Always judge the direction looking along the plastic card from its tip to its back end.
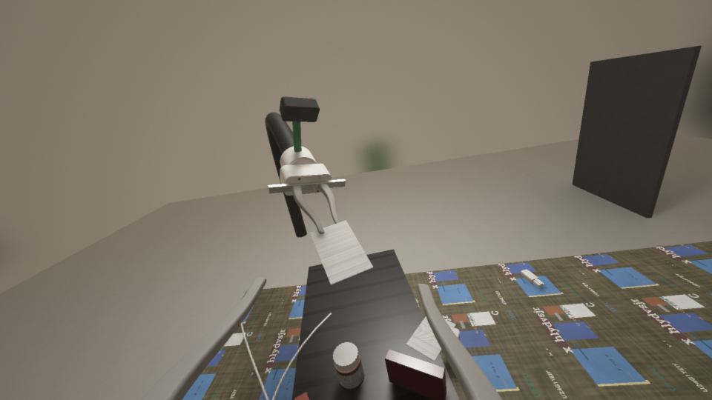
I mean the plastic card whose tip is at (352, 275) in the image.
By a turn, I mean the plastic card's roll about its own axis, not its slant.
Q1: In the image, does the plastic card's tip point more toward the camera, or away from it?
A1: Toward

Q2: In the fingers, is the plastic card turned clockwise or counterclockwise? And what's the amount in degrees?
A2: 13° counterclockwise
